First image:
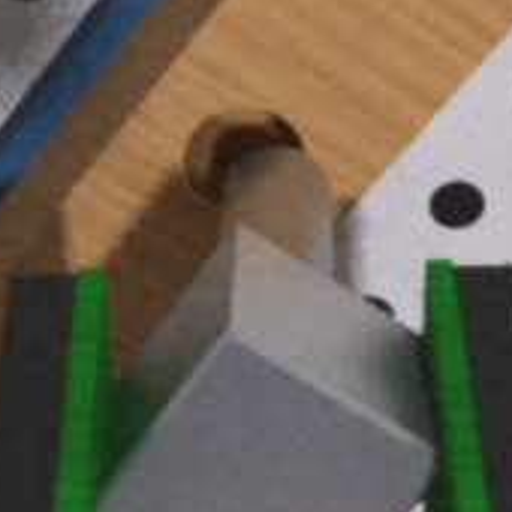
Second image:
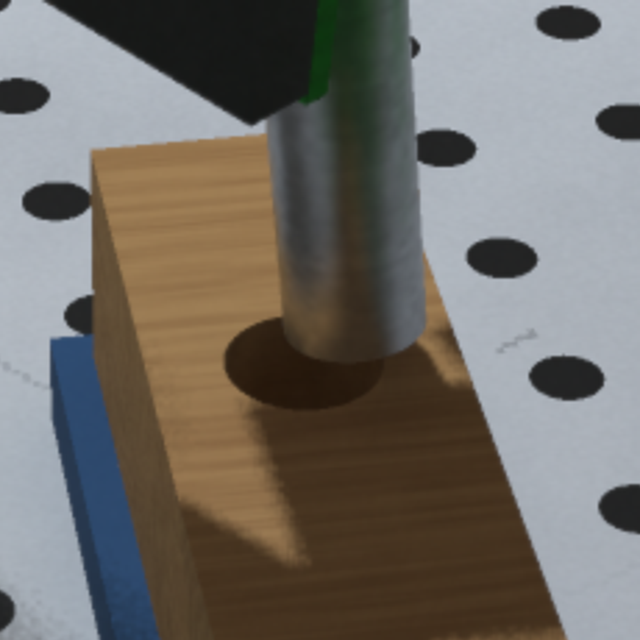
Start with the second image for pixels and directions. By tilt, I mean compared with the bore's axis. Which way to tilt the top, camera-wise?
Toward the camera.
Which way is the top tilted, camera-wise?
Away from the camera.
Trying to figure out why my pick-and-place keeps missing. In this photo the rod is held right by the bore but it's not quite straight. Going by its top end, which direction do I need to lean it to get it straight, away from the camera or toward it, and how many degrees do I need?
Toward the camera, 3.5°
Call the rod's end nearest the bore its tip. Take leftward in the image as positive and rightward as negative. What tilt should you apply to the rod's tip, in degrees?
5.7°
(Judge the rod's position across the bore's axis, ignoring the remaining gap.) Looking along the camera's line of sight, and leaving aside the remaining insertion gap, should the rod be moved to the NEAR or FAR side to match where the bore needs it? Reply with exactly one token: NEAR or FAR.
NEAR
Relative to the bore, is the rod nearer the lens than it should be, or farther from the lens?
Farther
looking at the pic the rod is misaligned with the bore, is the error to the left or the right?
to the right
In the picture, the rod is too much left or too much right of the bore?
Too much right
